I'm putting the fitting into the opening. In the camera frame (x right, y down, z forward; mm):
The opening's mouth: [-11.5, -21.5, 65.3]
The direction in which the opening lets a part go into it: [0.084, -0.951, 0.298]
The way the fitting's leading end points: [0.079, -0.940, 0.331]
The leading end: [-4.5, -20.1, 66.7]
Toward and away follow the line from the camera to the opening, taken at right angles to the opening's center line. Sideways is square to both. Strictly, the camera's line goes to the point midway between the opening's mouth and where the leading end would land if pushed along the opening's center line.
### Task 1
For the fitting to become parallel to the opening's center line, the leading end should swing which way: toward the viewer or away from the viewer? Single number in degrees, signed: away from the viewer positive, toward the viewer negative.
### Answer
-2

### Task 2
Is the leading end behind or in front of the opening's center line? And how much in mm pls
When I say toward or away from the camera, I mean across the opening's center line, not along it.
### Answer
behind, 0.3 mm

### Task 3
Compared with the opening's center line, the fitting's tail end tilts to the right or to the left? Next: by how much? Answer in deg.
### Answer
0°

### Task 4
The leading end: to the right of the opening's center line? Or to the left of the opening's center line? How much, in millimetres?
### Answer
right, 7.3 mm
